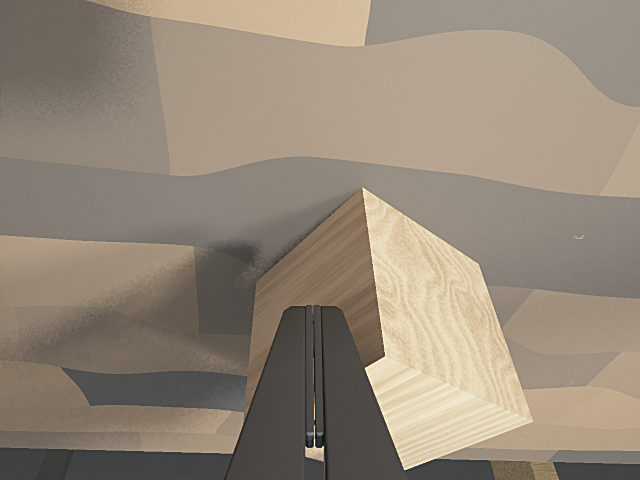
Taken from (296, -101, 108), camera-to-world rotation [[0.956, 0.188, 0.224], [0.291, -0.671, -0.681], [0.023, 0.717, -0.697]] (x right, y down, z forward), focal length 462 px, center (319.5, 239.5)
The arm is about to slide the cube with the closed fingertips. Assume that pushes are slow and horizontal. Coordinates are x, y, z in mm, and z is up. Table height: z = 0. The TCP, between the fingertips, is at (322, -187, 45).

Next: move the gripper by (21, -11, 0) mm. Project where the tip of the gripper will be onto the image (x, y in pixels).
(379, 348)

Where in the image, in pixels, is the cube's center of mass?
(374, 341)

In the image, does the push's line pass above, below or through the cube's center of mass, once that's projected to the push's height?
Above it

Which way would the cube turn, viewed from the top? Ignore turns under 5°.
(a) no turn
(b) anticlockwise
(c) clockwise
c

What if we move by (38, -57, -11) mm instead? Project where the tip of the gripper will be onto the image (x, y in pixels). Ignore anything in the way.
(369, 394)
